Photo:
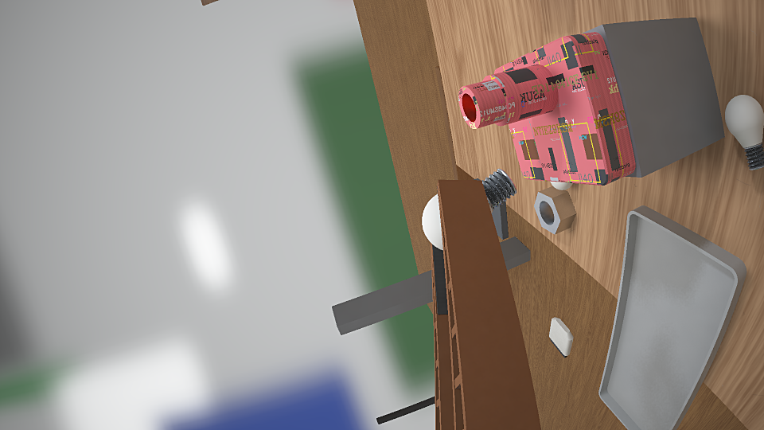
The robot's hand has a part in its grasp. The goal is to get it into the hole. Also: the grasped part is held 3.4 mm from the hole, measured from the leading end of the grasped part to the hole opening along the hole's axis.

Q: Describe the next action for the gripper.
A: Tilt the part's tail end 17° toward the top of the picture and 10° nearer to the camera, pivoting on its leading end. Shift the part 0.032 m toward the top of the picture and 0.021 m further from the camera. Then slide it straight in.
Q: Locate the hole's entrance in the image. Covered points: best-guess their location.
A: (469, 107)
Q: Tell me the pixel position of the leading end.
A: (507, 180)
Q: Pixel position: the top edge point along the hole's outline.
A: (464, 93)
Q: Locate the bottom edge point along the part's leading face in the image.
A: (516, 193)
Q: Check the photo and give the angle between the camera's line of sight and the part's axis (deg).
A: 76°
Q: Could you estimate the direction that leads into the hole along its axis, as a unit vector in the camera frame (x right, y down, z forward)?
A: [0.94, -0.33, 0.13]
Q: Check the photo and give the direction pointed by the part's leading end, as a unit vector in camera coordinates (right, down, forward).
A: [0.81, -0.58, -0.08]
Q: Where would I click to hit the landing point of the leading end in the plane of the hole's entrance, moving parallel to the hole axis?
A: (515, 177)
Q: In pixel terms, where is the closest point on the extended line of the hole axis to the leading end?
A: (462, 109)
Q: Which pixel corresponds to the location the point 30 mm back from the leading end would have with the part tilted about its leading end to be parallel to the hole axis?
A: (436, 206)
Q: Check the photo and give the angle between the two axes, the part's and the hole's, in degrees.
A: 20°
